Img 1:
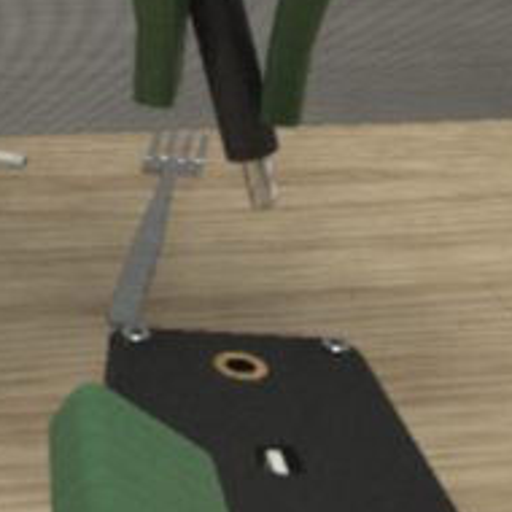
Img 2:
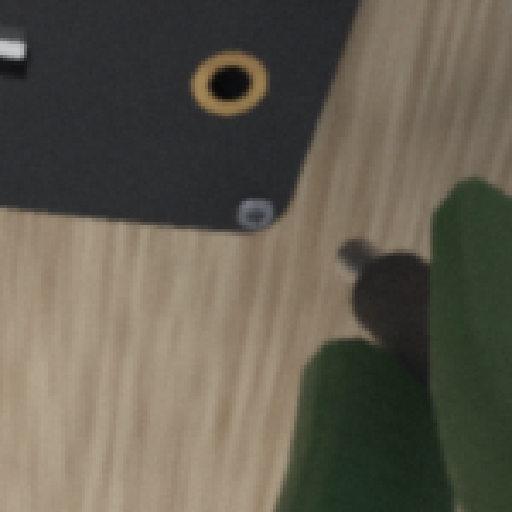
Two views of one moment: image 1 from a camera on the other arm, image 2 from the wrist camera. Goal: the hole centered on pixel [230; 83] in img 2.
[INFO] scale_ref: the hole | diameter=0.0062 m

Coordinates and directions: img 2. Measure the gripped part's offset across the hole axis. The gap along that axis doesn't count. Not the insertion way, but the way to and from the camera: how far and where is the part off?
9 mm too far from the camera
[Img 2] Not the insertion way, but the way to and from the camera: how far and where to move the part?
9 mm closer to the camera
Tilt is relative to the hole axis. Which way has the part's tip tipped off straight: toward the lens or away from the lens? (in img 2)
Away from the lens, by 15.1°.
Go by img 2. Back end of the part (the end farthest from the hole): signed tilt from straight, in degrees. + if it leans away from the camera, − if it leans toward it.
-15.1°
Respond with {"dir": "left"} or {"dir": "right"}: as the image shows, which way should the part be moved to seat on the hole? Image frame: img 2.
{"dir": "left"}
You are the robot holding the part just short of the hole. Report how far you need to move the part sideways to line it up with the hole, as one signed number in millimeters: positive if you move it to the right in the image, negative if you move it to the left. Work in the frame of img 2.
-8 mm
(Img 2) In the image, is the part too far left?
No
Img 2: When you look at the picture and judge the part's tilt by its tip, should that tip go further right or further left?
The tip should go further right.
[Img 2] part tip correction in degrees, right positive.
14.3
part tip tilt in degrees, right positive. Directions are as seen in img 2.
-14.3
